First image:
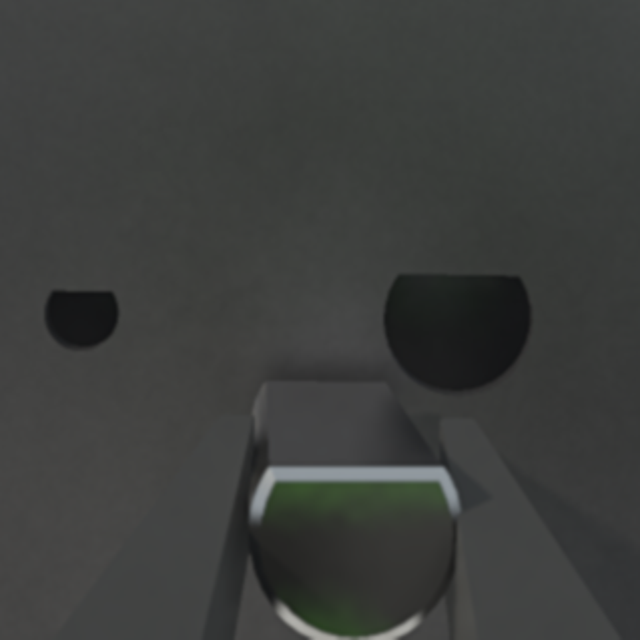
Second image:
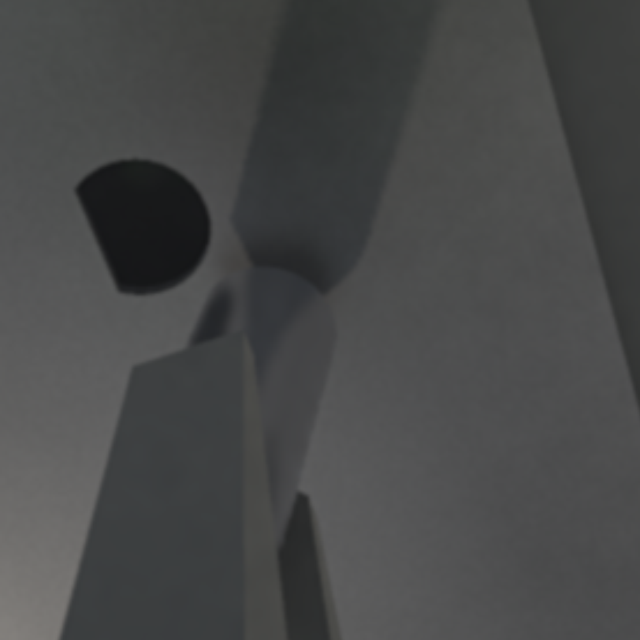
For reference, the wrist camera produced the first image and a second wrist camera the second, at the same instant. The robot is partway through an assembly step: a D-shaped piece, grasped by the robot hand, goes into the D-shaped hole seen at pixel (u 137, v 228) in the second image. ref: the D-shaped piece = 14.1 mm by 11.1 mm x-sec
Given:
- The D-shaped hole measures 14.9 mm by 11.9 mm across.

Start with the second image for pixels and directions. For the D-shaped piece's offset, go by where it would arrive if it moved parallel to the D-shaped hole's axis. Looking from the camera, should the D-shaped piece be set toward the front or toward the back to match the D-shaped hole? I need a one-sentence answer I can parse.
It should be set toward the front.
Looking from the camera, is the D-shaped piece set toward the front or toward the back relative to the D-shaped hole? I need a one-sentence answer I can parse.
It is set toward the back.
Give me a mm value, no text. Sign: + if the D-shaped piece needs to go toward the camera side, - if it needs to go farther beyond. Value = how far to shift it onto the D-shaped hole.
8
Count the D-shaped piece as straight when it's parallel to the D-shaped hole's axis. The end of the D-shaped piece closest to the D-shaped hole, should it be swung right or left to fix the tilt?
It should be swung left.
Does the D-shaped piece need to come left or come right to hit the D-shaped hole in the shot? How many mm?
Left, 14 mm
